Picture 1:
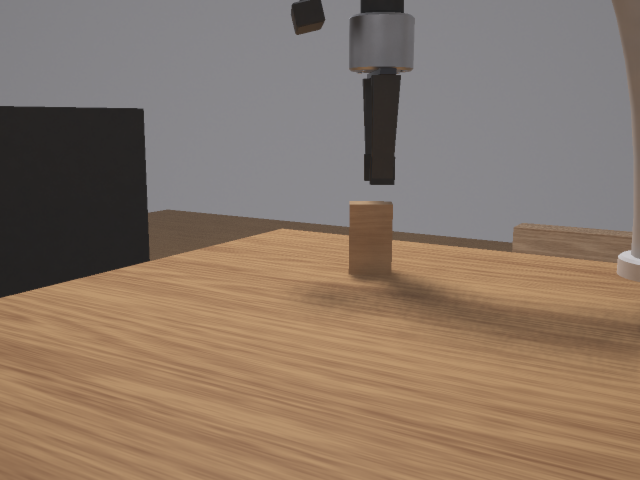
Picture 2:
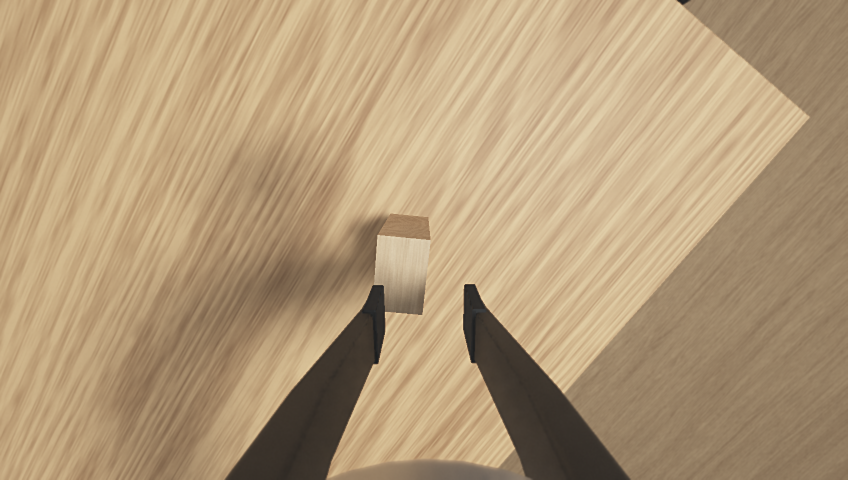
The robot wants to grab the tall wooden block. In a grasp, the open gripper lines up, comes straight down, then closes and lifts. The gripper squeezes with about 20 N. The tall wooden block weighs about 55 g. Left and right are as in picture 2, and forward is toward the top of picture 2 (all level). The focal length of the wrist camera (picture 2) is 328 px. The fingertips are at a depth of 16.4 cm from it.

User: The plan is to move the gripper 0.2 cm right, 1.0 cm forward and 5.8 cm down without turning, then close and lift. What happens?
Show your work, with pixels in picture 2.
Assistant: Open fingertips: (397, 256) and (456, 255)
Their height above the table: 3.4 cm
Way in: a finger hits the tall wooden block at (390, 255).
Answer: A finger hits the tall wooden block on the way in.
